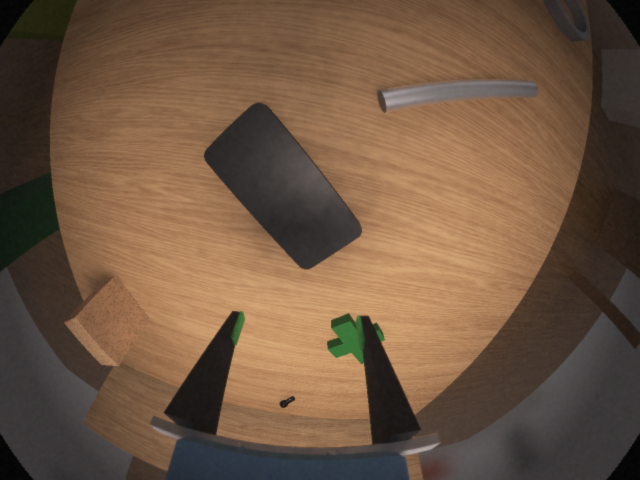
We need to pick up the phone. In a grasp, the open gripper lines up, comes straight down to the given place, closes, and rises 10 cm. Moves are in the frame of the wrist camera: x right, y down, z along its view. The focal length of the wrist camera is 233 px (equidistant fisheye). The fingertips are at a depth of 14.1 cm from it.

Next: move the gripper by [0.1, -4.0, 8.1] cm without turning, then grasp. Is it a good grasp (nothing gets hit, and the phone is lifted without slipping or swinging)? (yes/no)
no

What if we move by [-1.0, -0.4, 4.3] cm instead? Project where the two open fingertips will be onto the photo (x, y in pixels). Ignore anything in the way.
[248, 294] and [336, 297]

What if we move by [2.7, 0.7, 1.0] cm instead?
[286, 321] and [390, 321]

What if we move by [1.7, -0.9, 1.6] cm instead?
[273, 297] and [376, 298]

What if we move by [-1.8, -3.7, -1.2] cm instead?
[209, 260] and [329, 264]

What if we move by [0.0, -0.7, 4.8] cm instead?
[261, 289] and [347, 292]

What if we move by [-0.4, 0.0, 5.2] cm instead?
[258, 296] and [342, 299]

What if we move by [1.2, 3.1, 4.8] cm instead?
[277, 332] and [360, 333]

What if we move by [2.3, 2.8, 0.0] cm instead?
[281, 355] and [387, 355]
